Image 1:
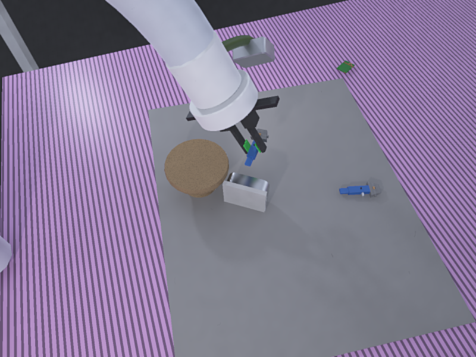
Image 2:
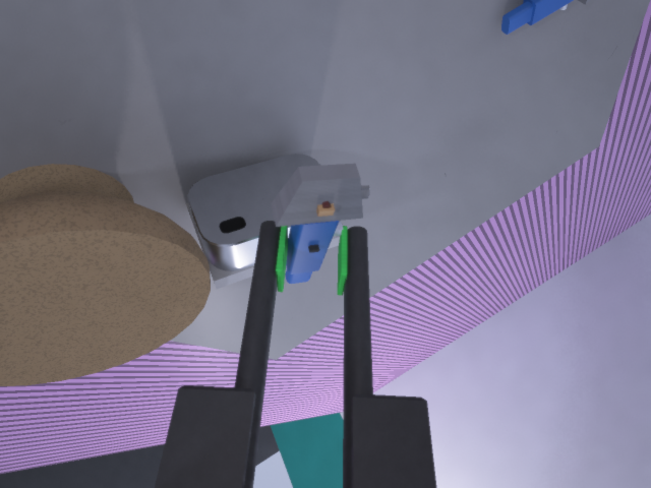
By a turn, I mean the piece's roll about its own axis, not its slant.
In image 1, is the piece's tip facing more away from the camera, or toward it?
Toward
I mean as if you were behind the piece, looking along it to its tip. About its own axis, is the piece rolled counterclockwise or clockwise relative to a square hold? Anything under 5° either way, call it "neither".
Counterclockwise
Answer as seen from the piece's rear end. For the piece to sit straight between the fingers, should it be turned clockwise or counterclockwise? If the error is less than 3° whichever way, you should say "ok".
Clockwise
